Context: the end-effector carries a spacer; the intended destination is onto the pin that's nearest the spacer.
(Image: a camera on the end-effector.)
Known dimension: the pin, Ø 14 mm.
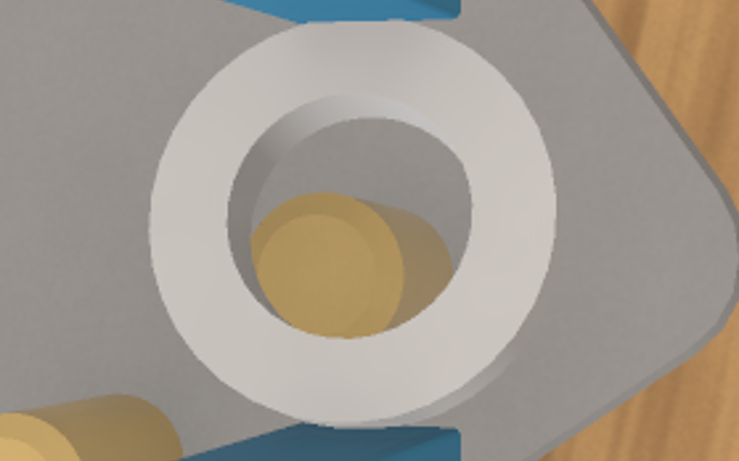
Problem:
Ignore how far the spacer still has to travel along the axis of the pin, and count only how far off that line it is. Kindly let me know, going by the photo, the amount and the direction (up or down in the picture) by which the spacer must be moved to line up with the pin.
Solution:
Down, 3.4 mm
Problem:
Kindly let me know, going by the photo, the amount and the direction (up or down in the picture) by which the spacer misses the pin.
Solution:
Up, 3.4 mm
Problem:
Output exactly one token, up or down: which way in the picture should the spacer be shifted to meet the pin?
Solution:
down
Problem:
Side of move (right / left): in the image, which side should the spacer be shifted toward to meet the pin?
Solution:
Left
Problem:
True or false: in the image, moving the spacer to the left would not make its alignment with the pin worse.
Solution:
True
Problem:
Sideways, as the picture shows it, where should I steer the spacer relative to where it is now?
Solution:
Further left
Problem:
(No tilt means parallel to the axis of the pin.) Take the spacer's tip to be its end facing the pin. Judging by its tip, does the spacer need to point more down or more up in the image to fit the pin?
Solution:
up
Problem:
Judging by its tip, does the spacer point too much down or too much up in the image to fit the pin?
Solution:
down
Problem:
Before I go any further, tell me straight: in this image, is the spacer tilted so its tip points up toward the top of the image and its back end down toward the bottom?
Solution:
No
